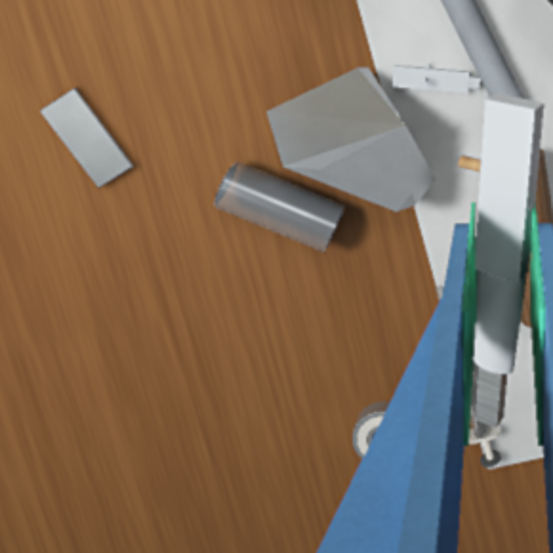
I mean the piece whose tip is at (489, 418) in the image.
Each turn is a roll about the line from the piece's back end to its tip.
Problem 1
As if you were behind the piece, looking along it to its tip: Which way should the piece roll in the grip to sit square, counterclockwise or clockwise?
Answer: counterclockwise
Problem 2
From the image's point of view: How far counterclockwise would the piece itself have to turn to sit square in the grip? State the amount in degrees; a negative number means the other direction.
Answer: 25
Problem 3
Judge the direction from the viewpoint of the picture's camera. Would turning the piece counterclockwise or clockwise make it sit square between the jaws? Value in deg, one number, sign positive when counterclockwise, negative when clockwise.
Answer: 25
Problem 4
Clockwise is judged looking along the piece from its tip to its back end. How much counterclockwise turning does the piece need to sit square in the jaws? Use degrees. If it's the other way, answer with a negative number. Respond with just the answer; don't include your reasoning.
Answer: -25
